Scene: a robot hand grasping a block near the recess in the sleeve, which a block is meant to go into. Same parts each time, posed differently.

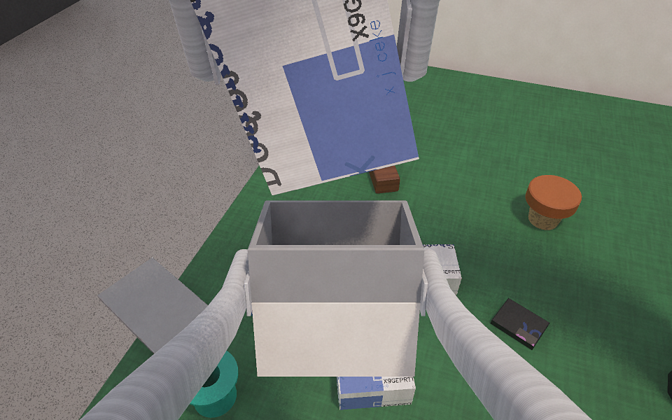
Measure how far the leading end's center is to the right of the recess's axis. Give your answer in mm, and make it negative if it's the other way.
1
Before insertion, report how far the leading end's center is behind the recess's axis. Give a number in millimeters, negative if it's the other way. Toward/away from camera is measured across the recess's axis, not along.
2
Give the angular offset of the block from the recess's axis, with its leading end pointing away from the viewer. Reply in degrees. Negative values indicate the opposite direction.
13
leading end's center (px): [342, 153]
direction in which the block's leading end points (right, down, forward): [0.26, 0.78, 0.56]
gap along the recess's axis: 17 mm

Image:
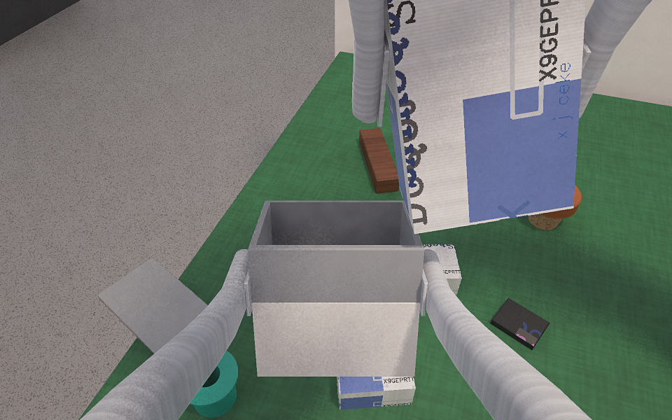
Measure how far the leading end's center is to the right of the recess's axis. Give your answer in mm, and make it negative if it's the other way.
33
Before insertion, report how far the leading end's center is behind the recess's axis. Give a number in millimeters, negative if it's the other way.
-1
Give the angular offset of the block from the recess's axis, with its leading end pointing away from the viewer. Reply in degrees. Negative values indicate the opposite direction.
7
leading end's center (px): [478, 197]
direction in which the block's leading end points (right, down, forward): [0.17, 0.87, 0.47]
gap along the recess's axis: 9 mm

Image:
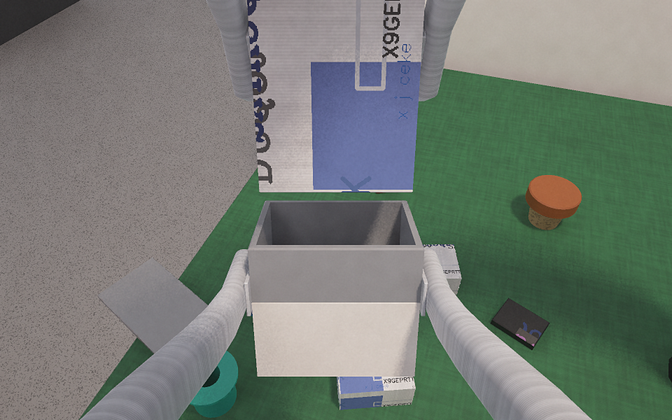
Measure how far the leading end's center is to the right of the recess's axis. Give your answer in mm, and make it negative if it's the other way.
0
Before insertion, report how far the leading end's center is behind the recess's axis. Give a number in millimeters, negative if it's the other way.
0
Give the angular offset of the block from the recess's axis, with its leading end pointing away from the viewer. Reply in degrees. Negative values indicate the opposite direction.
0
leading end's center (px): [336, 175]
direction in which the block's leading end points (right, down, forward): [0.00, 0.92, 0.39]
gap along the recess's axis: 12 mm

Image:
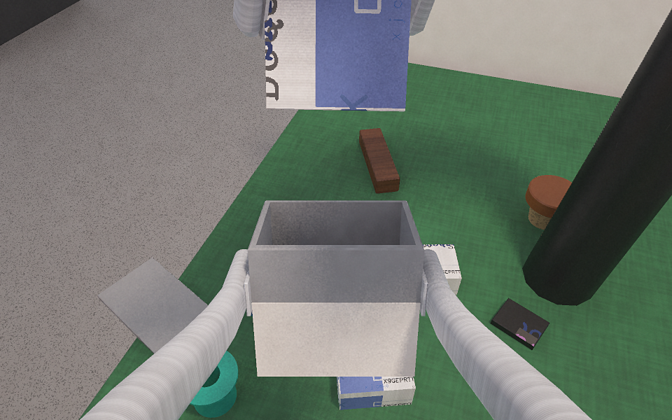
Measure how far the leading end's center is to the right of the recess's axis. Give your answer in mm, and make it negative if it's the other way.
0
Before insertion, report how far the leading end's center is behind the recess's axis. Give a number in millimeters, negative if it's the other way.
18
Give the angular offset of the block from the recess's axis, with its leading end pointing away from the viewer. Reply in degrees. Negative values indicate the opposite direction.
-7
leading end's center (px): [336, 106]
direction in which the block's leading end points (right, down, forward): [-0.02, 0.96, 0.28]
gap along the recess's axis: 25 mm

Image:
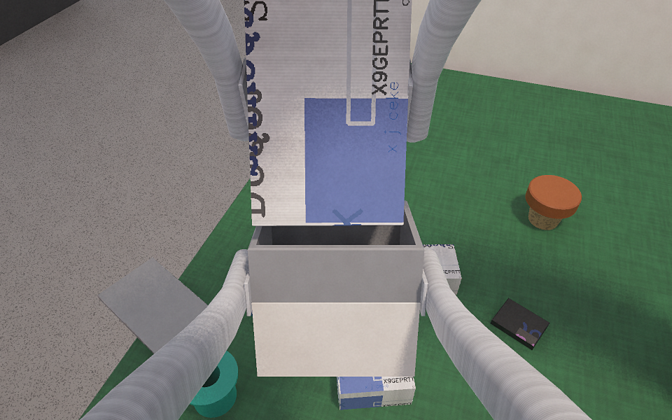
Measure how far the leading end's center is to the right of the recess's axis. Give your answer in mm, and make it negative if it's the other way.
-2
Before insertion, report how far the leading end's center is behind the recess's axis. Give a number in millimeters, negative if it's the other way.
-2
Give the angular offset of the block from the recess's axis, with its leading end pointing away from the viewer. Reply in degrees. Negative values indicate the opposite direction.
-9
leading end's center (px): [327, 213]
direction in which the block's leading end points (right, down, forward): [-0.01, 0.97, 0.23]
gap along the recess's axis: 3 mm

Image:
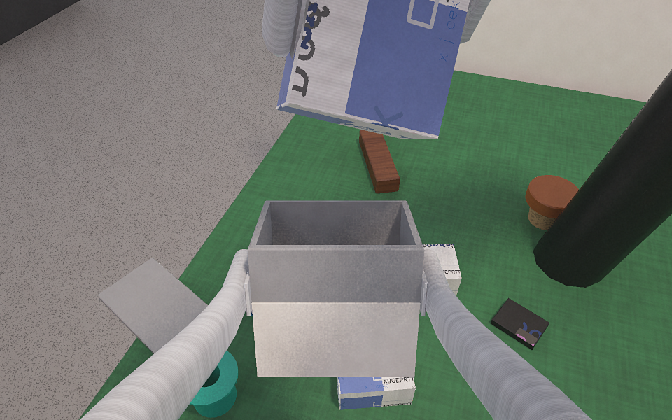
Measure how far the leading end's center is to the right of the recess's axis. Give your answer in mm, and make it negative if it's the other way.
4
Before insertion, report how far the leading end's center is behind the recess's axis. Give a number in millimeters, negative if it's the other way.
2
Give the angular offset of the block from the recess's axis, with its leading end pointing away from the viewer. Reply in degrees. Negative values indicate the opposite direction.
-17
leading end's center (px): [352, 123]
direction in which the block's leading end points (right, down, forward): [-0.21, 0.97, 0.10]
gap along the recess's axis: 24 mm

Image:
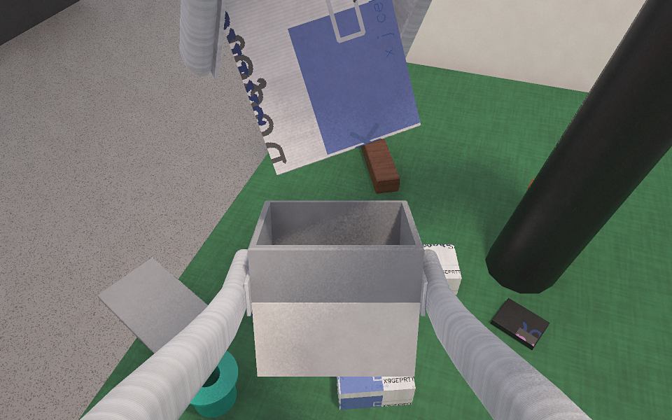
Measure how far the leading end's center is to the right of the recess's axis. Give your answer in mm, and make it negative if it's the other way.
1
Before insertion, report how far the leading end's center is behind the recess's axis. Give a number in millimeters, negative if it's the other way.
3
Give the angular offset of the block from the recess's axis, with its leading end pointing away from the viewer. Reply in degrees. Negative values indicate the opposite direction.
1
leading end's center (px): [339, 139]
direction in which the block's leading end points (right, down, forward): [0.28, 0.88, 0.38]
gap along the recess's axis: 20 mm

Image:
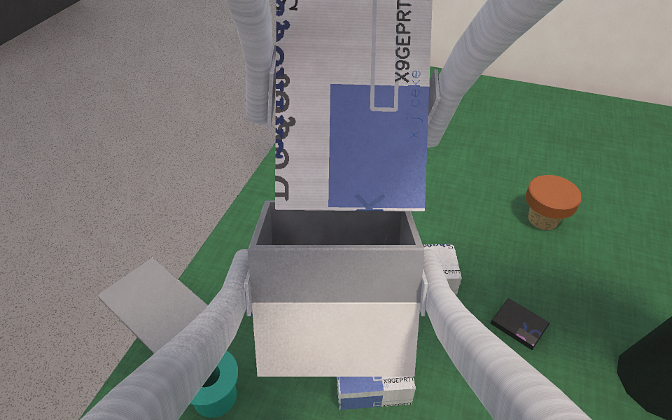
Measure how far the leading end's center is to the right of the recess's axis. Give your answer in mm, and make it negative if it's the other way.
2
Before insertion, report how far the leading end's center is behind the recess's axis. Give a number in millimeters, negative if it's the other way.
0
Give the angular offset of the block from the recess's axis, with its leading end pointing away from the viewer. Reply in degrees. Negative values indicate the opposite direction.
-17
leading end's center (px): [346, 205]
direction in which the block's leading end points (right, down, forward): [-0.02, 0.99, 0.10]
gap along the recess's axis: 4 mm
